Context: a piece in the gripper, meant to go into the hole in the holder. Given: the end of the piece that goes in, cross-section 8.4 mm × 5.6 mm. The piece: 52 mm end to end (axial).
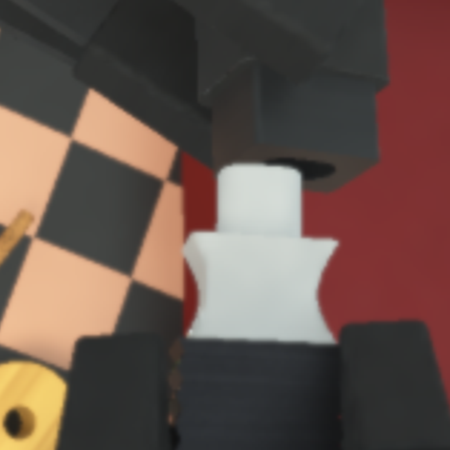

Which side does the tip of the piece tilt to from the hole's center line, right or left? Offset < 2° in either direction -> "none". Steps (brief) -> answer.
Tip at (260, 172)
20 mm back along its center line: (256, 370)
If it were straight, that would be at (265, 368)
The difference has a component of 9.8 px left
At about 10.35 px/mm, that's 9.8 / 10.35 = 0.9 mm
Its back end leans asin(0.9 / 20) = 3° that way, so its tip points right
Final answer: right
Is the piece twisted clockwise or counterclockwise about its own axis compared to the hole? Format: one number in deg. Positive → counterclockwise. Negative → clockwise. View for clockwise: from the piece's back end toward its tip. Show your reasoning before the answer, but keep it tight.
Across its tip, its midline runs from (221, 170) to (298, 175)
Matched to the hole, that would run from (224, 167) to (295, 178)
So it's rolled about 15° counterclockwise
Final answer: 15
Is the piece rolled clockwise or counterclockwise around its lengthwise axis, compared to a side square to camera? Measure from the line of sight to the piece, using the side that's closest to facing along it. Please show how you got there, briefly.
Across its tip, its midline runs from (221, 170) to (298, 175)
Square to the camera, that would run from (220, 172) to (299, 173)
So it's rolled about 10° clockwise
Final answer: clockwise
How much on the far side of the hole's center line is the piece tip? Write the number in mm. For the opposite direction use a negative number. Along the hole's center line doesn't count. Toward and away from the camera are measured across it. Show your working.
Tip at (260, 172), hole at (295, 169)
Gap along the axis ≈ 2.1 mm
Pushed straight in, it lands at (259, 153)
Its miss has a component of 17.4 px closer to the camera
Scale that way ≈ 3.26 px/mm
Offset = 17.4 / 3.26 = 5.3 mm
Final answer: -5.3
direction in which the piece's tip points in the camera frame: [0.01, -0.95, 0.31]
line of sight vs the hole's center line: 71°
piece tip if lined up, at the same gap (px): (296, 188)
